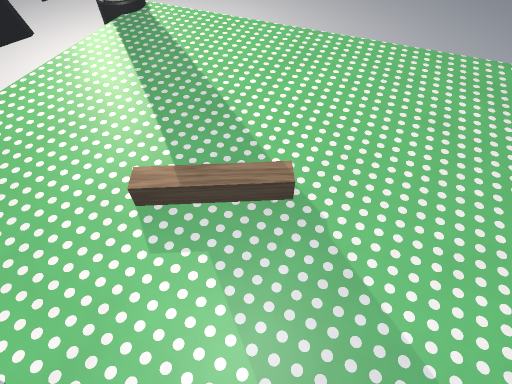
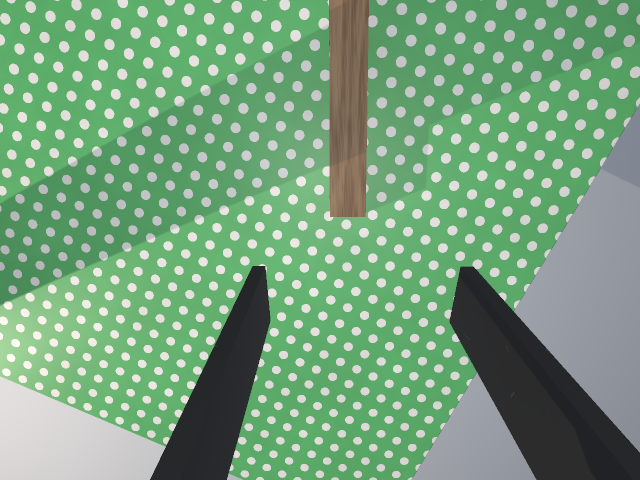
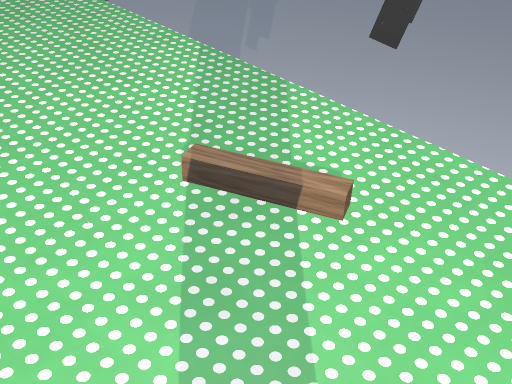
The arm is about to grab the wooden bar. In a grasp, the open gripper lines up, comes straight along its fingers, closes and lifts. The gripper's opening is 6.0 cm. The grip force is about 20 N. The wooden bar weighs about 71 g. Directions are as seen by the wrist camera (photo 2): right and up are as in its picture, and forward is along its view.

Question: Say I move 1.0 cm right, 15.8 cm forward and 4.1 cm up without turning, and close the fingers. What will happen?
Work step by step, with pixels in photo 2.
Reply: Open fingertips: (312, 212) and (383, 212)
Their height above the table: 1.0 cm
Way in: clear.
The fingers overlap it by 1.7 cm from their tips.
Width at the pads: 2.8 cm
Once gripped, the pads press on it head-on.
Weight: about 71 g
Center of mass: (347, 116)
The pads can hold that.
Answer: It's held firmly, and lifts cleanly.
